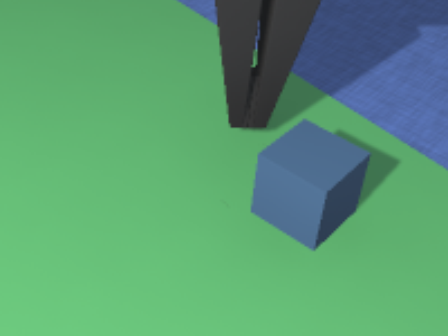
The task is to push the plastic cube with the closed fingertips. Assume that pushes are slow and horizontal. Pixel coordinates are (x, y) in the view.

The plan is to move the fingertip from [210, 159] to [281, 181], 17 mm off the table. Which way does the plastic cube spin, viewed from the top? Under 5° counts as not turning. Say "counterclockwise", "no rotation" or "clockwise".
counterclockwise
